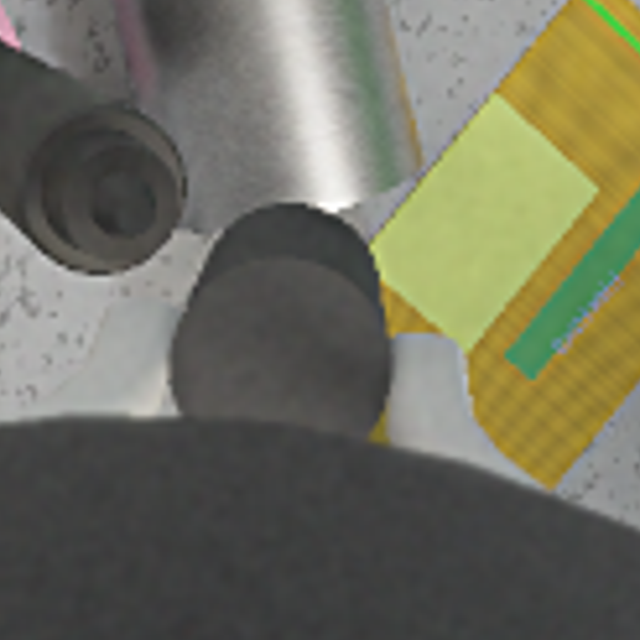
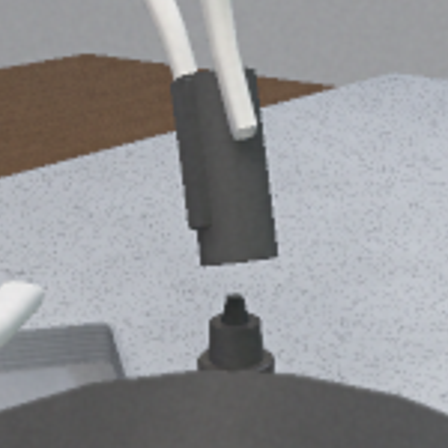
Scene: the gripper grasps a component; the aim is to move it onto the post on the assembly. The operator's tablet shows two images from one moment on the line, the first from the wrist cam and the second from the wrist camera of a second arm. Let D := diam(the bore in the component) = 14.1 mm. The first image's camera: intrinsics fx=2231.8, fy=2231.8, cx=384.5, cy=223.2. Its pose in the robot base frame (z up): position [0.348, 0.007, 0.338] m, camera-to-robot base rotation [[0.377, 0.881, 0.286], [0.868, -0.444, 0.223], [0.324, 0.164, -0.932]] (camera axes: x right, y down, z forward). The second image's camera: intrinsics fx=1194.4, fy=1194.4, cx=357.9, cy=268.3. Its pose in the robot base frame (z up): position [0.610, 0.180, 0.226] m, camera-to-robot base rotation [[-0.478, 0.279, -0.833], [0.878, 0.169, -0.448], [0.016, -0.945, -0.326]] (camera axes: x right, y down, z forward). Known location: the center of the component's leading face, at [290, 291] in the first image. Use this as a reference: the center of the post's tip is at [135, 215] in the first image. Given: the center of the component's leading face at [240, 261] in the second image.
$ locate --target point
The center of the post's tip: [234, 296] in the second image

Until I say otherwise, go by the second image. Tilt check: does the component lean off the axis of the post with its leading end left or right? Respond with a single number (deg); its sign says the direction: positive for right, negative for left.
+6
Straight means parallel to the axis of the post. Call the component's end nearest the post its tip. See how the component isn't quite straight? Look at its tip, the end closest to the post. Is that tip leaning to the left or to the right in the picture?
Right
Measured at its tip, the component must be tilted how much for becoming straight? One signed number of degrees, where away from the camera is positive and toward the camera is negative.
+17°
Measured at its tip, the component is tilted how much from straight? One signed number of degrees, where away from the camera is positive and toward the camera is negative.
-17°
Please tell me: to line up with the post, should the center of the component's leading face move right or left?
left
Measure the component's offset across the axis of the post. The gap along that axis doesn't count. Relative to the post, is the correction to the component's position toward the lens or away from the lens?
Away from the lens
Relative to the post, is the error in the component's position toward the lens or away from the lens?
Toward the lens
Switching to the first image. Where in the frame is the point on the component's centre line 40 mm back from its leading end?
[280, 368]
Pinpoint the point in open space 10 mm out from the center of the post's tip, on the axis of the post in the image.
[159, 232]
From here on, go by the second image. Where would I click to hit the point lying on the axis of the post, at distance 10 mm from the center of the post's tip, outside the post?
[234, 254]
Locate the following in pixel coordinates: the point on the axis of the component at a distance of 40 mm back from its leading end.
[216, 74]
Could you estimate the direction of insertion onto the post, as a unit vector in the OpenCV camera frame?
[-0.02, 0.95, 0.33]
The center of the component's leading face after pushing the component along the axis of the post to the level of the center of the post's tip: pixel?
[241, 316]
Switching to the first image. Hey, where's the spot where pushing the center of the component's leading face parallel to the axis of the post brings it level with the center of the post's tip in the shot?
[253, 266]
